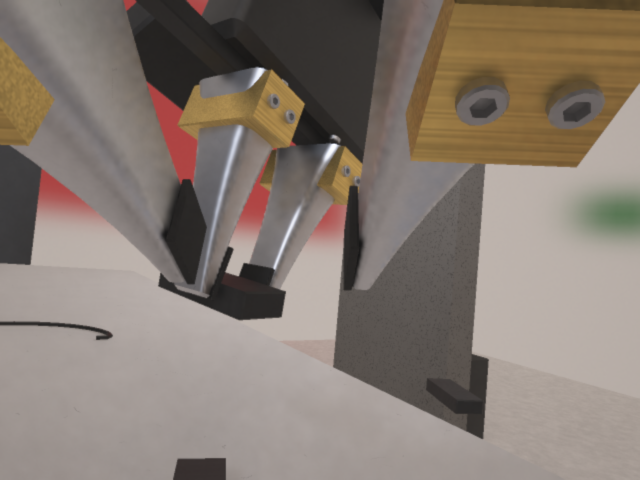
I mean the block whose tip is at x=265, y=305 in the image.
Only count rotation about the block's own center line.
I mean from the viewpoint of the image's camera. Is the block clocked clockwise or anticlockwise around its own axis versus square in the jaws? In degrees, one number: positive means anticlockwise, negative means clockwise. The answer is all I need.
17
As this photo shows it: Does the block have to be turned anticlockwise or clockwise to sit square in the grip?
Clockwise
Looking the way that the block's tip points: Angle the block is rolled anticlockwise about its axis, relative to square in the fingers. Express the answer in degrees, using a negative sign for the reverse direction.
-17
